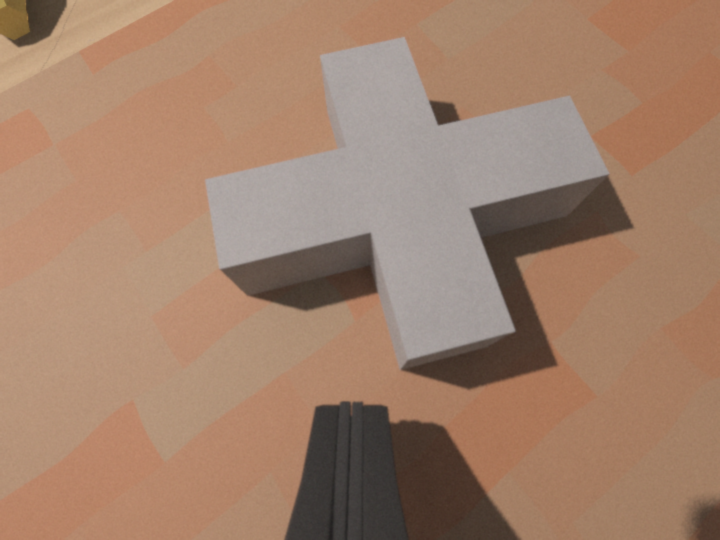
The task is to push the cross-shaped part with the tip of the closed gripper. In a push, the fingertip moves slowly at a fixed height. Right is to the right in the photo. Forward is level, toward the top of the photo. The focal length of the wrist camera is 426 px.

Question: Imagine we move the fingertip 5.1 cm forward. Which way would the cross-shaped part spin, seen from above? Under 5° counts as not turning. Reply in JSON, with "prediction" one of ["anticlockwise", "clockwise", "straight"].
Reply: {"prediction": "clockwise"}

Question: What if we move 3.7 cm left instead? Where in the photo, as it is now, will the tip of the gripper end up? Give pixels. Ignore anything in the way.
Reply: [171, 422]
